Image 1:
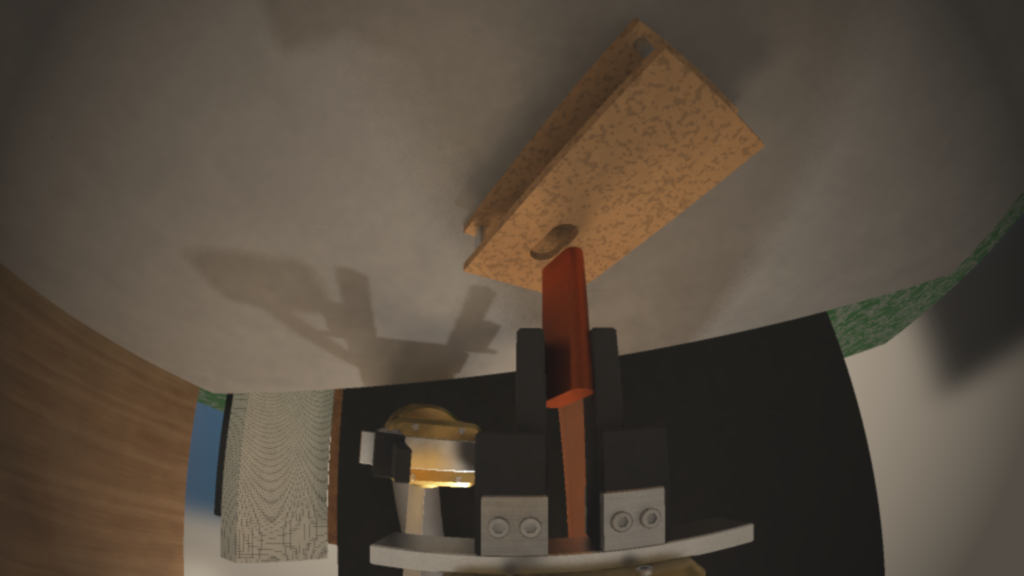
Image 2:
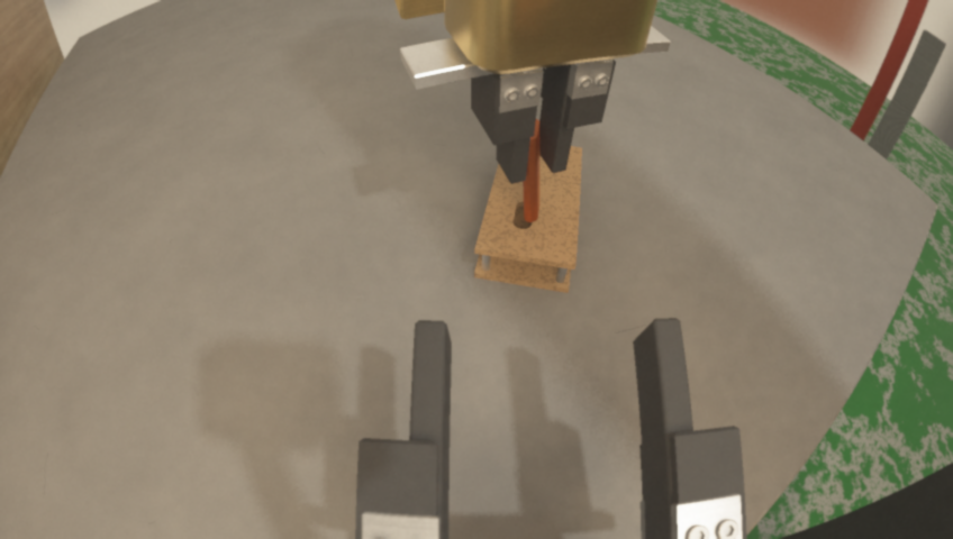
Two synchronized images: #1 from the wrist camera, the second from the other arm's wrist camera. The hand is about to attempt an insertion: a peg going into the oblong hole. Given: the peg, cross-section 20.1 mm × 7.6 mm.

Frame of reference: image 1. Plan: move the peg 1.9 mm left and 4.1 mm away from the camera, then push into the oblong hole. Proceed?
Not yet. That move goes the wrong way. Swing the peg's back end 5.2 degrees right and 4.6 degrees away from the camera, pivoting on its tip. Shift the peg 1.9 mm left and 4.1 mm toward the camera. Then push it straight in.
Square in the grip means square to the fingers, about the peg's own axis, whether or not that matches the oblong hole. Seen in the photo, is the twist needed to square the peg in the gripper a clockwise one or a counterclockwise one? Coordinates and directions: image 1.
It's a counterclockwise twist.
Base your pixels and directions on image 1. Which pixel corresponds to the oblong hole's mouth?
[553, 243]
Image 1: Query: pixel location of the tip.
[562, 262]
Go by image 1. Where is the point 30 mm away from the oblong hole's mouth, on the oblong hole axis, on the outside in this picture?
[564, 316]
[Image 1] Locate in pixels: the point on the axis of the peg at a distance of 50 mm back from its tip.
[566, 395]
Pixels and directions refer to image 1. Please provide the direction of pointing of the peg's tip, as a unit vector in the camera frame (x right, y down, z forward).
[0.04, -0.82, 0.57]
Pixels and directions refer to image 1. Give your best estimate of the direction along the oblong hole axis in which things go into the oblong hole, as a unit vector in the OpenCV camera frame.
[-0.06, -0.85, 0.52]
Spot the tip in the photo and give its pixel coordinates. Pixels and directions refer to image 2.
[532, 209]
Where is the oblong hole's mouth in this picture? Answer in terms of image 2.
[523, 214]
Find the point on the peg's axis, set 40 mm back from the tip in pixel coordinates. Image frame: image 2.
[530, 147]
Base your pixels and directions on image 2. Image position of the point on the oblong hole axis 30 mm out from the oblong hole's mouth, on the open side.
[529, 171]
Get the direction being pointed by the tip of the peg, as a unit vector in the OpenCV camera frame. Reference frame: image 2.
[0.08, 0.65, 0.75]
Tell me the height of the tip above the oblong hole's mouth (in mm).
6.3 mm
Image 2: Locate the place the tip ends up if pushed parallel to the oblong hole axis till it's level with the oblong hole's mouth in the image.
[530, 218]
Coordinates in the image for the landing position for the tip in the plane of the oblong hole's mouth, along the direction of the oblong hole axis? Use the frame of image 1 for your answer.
[559, 248]
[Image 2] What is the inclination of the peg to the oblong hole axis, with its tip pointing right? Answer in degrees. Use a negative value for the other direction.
7.0
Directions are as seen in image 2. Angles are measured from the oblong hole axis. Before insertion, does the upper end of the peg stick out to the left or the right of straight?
left
